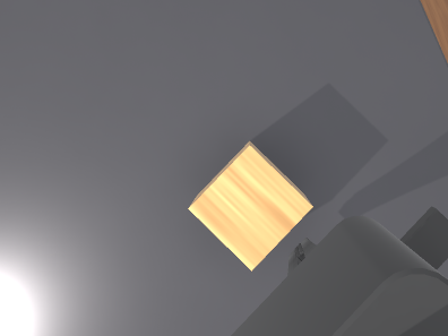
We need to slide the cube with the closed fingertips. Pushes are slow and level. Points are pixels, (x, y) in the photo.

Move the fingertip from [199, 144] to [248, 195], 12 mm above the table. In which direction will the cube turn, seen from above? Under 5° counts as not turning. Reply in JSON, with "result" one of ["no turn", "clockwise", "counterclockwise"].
{"result": "no turn"}
